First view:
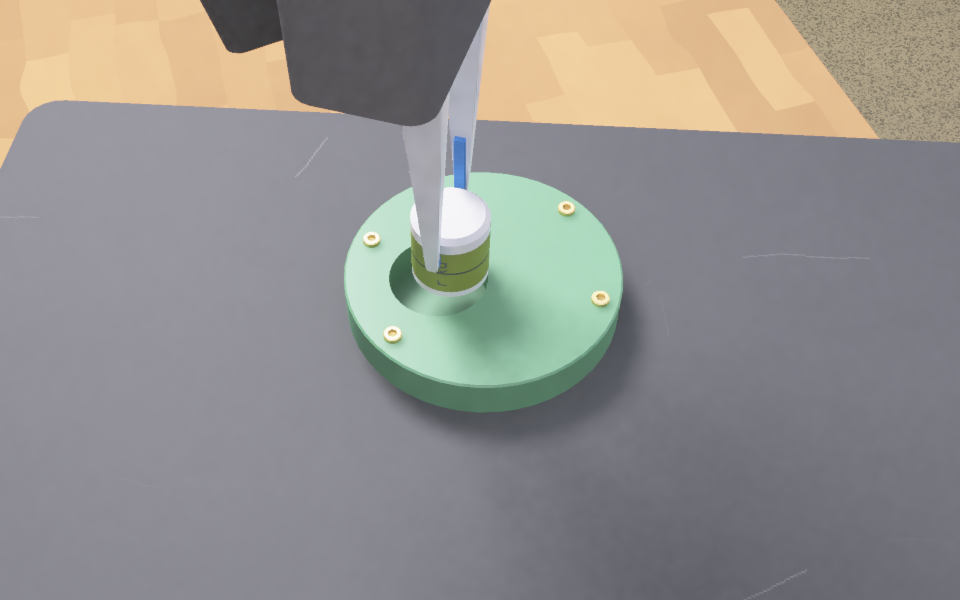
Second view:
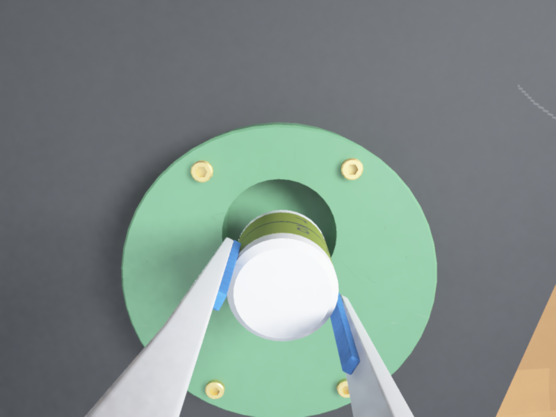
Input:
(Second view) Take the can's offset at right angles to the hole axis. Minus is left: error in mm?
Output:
1 mm

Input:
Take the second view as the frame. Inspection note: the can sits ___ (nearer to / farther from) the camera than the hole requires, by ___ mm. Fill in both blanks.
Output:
Farther from, 5 mm

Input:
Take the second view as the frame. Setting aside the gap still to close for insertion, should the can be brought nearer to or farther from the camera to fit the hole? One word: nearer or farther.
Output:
nearer
